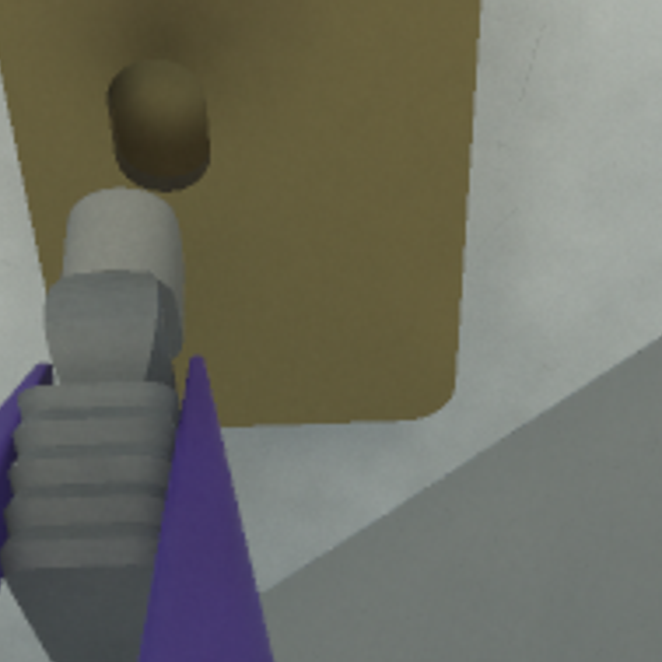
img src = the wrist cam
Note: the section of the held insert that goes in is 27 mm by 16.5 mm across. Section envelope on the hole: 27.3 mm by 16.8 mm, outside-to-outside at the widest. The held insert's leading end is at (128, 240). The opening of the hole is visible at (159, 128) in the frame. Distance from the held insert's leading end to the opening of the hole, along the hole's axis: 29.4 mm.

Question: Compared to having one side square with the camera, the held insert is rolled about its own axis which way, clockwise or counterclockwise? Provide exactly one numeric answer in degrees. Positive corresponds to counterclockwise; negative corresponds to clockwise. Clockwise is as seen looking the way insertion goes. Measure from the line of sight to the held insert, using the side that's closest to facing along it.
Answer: 9
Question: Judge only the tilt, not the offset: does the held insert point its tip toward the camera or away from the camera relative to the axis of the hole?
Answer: toward
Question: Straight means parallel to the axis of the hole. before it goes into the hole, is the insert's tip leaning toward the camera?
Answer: yes
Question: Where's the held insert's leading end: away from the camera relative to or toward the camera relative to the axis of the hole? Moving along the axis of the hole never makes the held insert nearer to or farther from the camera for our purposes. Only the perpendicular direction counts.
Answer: away
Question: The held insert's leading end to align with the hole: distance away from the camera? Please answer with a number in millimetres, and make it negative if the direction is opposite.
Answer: -2.0
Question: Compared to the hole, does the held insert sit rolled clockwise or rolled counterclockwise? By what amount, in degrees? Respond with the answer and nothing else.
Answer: 0 degrees
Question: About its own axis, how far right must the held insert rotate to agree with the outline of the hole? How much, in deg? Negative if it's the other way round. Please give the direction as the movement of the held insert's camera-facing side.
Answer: 0
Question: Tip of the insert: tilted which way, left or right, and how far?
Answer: 4° to the left
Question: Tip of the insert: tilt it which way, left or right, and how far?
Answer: 4° to the right
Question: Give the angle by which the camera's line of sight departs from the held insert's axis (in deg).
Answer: 54 degrees
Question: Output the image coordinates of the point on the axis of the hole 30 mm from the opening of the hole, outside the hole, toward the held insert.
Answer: (145, 235)
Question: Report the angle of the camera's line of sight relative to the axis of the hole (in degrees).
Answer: 33 degrees
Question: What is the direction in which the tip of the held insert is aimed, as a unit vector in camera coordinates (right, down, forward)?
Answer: [-0.03, -0.78, 0.63]
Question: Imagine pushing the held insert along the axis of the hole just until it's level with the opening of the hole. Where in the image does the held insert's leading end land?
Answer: (144, 135)
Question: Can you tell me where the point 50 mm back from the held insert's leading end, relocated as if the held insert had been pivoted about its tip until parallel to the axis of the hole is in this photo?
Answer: (89, 503)
